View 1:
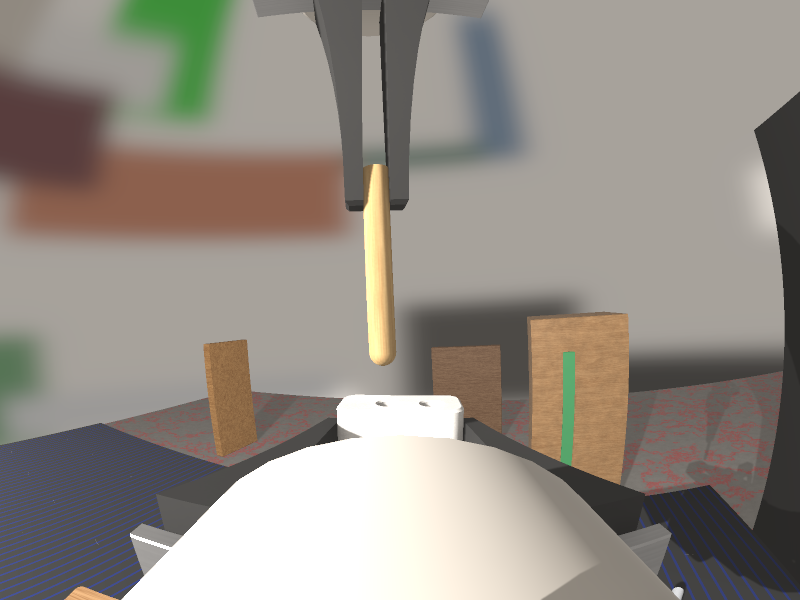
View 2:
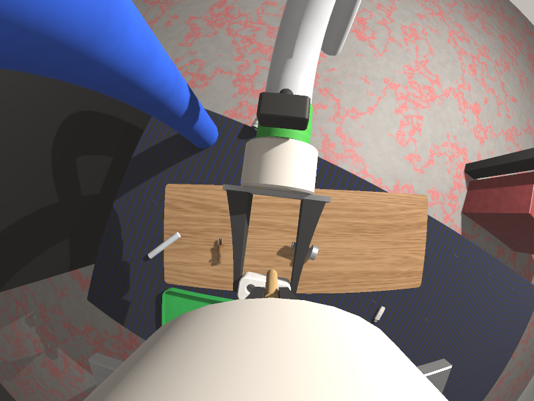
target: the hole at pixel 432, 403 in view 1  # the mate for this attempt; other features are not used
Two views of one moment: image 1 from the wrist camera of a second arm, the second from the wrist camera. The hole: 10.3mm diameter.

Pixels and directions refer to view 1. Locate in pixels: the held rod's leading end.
(383, 365)

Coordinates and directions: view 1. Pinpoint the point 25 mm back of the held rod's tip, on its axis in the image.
(380, 296)

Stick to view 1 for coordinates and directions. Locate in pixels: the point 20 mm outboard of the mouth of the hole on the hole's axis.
(432, 358)

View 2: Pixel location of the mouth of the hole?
(250, 289)

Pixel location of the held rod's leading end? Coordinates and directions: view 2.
(271, 273)

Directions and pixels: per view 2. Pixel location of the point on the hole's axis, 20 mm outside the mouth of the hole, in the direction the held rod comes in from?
(248, 295)

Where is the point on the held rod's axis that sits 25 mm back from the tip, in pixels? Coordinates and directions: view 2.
(271, 280)

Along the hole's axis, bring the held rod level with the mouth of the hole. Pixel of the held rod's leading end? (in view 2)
(272, 268)

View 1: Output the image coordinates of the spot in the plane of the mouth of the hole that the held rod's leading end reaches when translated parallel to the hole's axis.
(383, 421)

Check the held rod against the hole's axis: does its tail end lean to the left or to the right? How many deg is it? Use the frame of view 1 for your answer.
2° left

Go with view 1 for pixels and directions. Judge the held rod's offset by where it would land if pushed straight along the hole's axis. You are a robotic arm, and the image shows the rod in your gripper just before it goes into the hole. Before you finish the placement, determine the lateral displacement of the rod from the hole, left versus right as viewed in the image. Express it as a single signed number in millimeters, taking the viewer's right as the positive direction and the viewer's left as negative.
-19.3 mm

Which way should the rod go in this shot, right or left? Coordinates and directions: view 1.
It should go right.

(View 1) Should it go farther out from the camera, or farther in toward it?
Farther out from the camera, 26.8 mm.

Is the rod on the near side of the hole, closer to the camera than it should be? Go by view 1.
Yes

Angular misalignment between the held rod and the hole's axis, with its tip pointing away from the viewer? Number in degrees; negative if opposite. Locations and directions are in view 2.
1
